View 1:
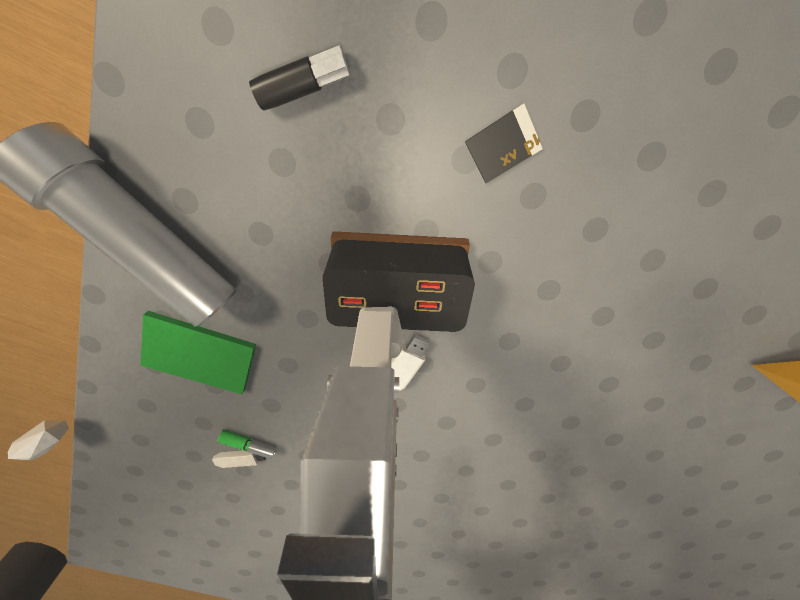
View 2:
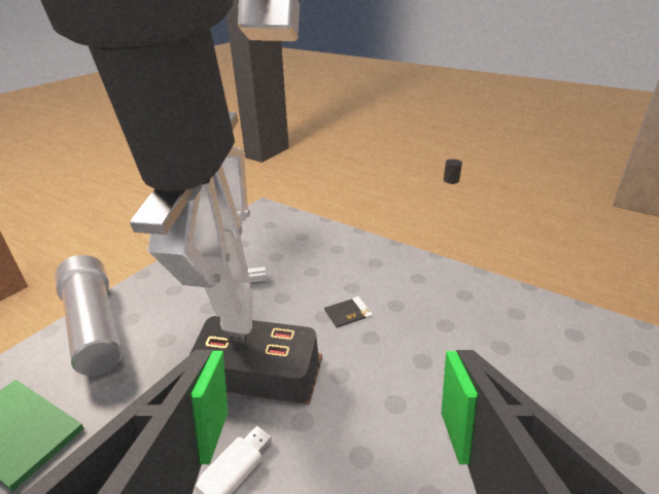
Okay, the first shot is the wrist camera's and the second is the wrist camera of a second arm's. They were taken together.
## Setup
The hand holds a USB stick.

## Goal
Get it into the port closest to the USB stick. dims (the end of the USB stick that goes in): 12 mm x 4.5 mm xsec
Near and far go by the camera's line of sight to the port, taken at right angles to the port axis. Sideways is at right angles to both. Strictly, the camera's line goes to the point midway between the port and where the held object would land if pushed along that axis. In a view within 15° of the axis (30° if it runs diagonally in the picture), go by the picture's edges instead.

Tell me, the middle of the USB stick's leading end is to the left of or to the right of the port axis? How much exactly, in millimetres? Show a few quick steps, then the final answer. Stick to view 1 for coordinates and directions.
Leading end at [377, 305], port at [352, 302]
Gap along the axis ≈ 2.3 mm
Pushed straight in, it lands at [377, 302]
Its miss has a component of 25.2 px to the right
Scale that way ≈ 1.87 px/mm
Offset = 25.2 / 1.87 = 13.5 mm
Final answer: 13.5 mm right
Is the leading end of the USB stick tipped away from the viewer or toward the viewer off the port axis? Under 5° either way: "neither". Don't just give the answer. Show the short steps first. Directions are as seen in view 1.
If it were straight, the USB stick would be seen about 39° from end-on
It's seen about 25° from end-on
Its rear end leans 39 - 25 = 14° toward the viewer, so its leading end points away from the viewer
Final answer: Away
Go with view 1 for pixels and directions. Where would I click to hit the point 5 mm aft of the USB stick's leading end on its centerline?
[377, 309]
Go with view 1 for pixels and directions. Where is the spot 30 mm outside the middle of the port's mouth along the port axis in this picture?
[344, 341]
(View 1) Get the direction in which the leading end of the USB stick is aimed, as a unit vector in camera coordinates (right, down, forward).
[-0.10, -0.42, 0.90]
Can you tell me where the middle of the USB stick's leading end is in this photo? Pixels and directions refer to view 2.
[236, 342]
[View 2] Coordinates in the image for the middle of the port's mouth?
[217, 342]
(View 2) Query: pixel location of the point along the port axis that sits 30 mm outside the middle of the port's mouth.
[206, 313]
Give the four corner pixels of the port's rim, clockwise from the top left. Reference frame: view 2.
[210, 337], [228, 340], [225, 346], [207, 344]
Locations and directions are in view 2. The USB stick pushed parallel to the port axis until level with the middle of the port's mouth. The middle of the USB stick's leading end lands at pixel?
[237, 344]
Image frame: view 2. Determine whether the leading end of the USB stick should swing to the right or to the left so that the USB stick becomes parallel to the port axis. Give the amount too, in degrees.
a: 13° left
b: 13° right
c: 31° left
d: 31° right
b
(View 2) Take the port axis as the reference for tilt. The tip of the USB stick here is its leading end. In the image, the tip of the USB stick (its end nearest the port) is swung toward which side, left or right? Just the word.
left
